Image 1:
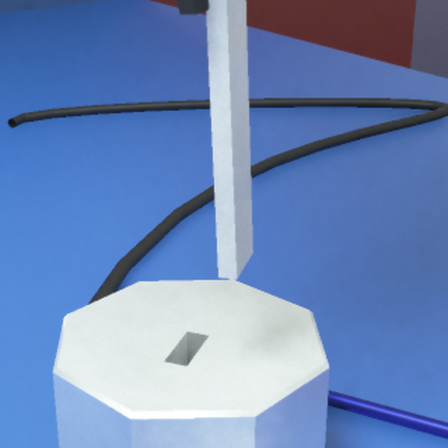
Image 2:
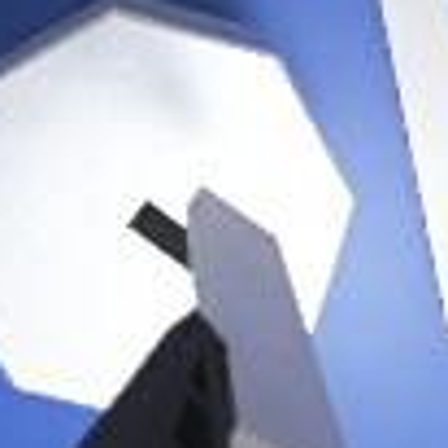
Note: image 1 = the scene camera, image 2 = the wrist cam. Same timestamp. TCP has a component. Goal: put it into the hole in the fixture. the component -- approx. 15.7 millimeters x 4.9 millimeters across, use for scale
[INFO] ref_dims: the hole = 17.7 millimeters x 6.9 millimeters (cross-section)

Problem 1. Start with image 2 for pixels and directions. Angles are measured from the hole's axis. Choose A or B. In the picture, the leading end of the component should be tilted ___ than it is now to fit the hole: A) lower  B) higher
A

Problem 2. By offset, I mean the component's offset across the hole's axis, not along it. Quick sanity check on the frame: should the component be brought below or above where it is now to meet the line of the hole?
Below

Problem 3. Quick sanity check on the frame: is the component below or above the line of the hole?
Above

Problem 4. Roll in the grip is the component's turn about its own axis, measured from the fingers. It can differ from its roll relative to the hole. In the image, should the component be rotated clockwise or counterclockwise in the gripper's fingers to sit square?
clockwise
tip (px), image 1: (236, 265)
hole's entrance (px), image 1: (187, 348)
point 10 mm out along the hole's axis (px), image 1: (186, 317)
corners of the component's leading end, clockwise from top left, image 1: (235, 251), (253, 253), (236, 280), (218, 278)
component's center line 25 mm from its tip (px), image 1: (232, 176)
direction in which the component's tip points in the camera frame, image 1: [0.07, 0.91, 0.41]
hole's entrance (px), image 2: (173, 239)
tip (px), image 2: (231, 220)
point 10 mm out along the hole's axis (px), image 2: (173, 254)
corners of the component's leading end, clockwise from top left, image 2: (201, 181), (278, 235), (261, 258), (184, 205)
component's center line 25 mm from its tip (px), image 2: (242, 271)
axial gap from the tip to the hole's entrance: 28.4 mm
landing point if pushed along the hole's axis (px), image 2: (222, 181)
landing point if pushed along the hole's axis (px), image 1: (235, 358)
